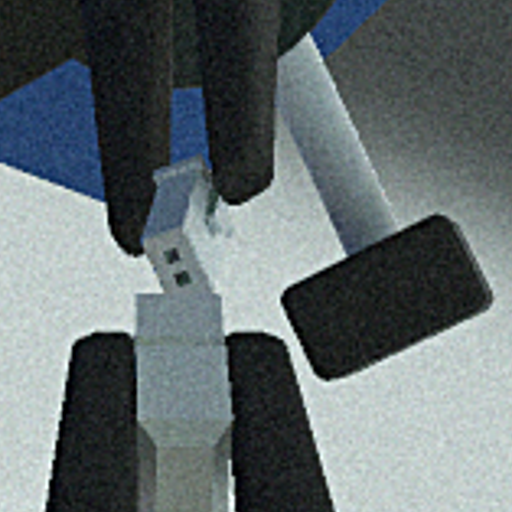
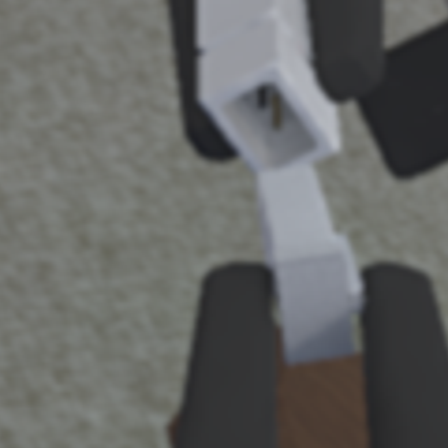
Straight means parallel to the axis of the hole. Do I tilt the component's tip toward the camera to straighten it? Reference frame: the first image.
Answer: No.

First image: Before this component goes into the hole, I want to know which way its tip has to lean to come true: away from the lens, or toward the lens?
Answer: Away from the lens

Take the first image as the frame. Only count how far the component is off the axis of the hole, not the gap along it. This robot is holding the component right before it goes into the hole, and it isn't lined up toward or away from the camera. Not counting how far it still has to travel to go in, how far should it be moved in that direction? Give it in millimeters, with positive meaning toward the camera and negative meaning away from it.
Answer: -2 mm

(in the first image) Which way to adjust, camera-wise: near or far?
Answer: Far.

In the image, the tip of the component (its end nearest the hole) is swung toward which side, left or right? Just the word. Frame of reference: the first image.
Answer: left

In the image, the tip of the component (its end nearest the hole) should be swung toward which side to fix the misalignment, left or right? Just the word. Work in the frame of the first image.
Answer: right

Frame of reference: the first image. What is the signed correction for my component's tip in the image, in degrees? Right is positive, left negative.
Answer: 9°
